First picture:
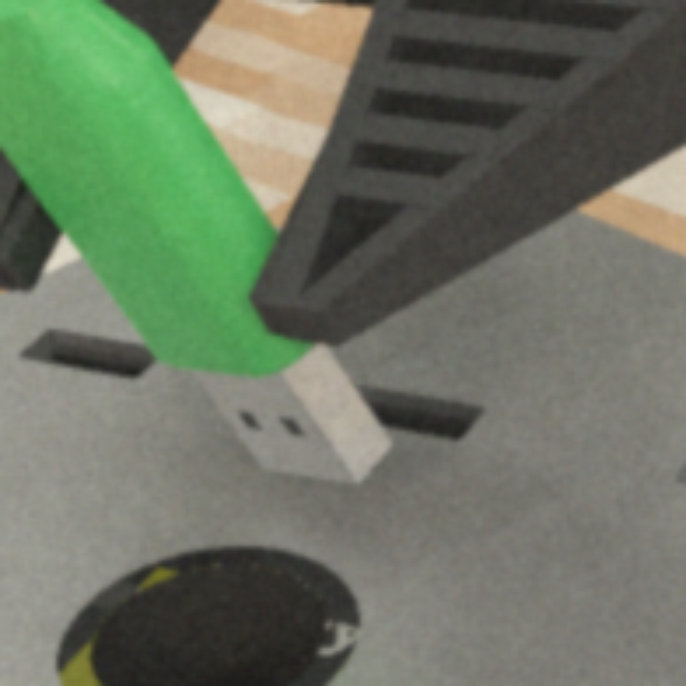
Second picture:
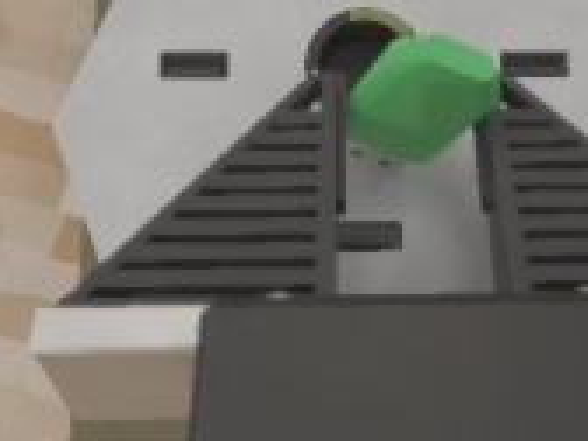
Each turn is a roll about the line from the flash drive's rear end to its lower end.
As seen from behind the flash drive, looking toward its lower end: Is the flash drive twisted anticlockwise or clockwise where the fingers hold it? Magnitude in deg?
14° clockwise

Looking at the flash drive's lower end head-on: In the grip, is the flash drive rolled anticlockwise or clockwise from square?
Anticlockwise

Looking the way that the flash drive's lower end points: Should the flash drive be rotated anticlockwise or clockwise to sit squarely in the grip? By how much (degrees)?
14° anticlockwise
